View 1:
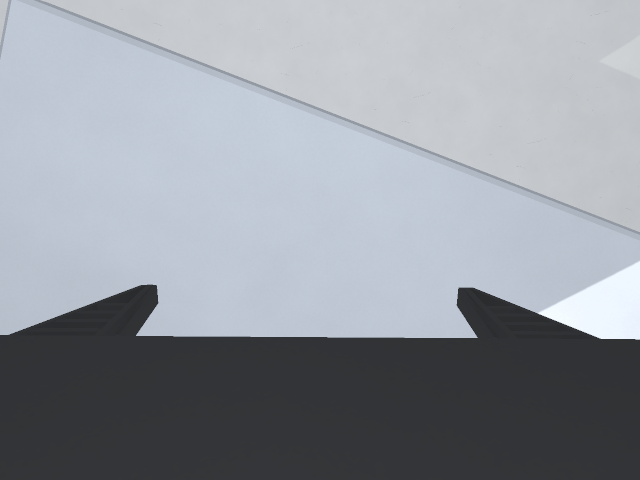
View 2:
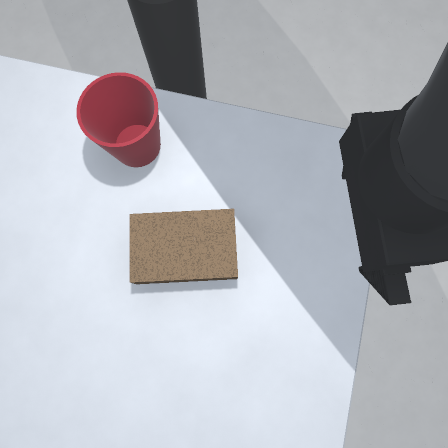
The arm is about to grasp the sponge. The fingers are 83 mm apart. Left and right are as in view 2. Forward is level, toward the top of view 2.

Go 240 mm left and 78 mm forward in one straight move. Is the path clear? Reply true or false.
false
